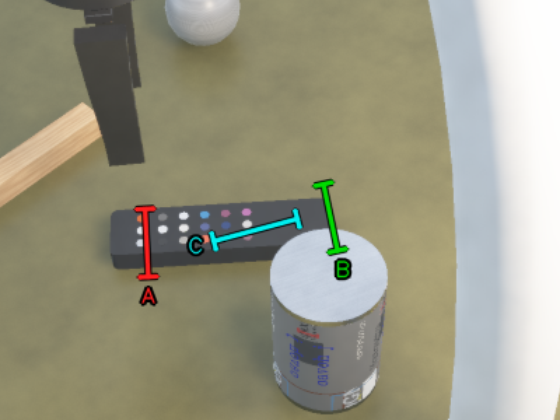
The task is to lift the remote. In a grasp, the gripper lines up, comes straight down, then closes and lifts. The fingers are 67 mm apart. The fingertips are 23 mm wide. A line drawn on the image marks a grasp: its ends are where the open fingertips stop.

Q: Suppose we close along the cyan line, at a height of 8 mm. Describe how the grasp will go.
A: A finger hits the remote on the way in.
